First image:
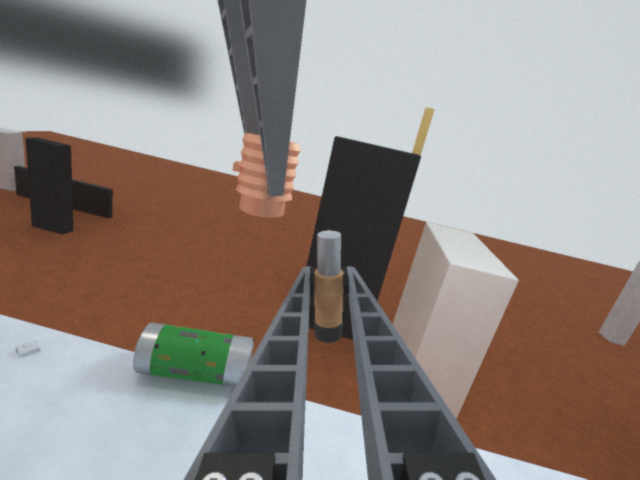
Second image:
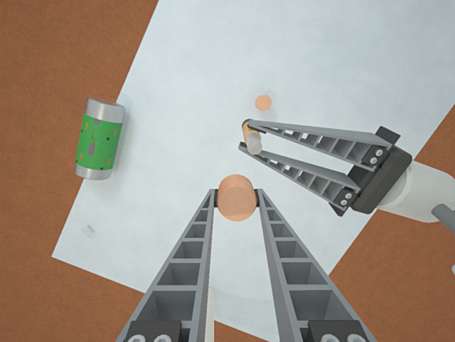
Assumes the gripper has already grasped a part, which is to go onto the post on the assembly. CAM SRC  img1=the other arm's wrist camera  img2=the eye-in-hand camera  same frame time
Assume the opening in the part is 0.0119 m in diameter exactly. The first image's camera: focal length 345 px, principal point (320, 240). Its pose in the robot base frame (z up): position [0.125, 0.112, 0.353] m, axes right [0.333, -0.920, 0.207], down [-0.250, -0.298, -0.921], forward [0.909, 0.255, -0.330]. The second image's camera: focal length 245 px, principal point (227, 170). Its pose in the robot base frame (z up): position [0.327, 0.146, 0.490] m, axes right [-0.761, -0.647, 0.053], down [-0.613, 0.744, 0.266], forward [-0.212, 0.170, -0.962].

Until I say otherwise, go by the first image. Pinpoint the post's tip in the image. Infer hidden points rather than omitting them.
(329, 234)
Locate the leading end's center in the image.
(261, 211)
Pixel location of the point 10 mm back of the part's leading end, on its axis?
(264, 191)
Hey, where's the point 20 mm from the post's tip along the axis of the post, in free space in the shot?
(329, 194)
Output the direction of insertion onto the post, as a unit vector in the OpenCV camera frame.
[0.00, 0.94, 0.35]
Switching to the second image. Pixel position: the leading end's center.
(235, 187)
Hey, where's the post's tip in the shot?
(254, 147)
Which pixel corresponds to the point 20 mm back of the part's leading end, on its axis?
(236, 196)
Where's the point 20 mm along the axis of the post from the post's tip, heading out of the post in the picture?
(257, 158)
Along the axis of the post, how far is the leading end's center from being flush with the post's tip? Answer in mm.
10.8 mm
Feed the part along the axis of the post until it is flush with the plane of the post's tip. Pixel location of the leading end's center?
(235, 180)
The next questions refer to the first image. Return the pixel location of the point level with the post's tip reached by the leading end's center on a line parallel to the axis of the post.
(262, 232)
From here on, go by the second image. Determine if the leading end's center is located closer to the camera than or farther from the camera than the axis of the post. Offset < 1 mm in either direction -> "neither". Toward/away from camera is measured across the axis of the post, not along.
farther
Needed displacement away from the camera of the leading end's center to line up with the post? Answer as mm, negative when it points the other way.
-27.1
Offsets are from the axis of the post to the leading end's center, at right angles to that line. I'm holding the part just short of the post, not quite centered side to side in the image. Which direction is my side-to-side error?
Leftward.
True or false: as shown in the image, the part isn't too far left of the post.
False
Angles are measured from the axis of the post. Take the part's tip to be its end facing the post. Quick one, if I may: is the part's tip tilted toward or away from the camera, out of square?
Away
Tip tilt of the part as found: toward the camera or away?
As found, the tip is tilted 12° away from the camera.
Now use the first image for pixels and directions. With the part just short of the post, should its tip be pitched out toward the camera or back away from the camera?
Back away from the camera
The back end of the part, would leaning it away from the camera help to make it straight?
No
